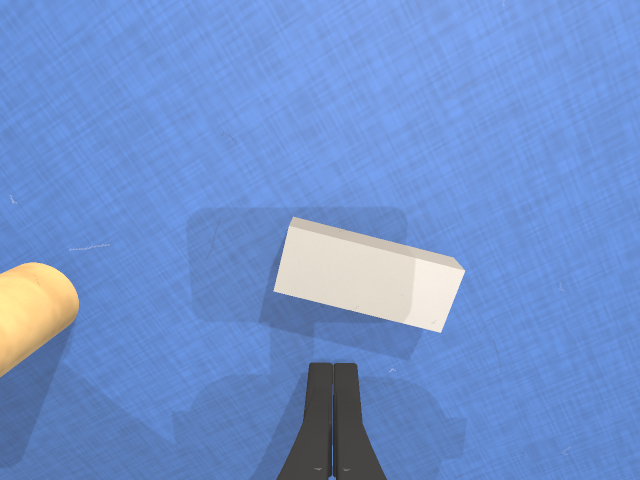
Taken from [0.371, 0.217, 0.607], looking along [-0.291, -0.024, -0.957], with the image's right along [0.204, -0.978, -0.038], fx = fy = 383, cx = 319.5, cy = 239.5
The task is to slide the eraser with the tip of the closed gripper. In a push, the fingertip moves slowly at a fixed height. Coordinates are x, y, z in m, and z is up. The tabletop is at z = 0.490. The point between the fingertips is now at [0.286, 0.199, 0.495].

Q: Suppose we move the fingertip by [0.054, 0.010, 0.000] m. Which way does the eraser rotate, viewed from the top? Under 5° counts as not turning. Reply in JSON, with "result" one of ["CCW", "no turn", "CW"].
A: {"result": "CW"}

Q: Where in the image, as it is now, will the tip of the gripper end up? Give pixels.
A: [338, 232]

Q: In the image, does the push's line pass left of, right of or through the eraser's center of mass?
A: Left of it
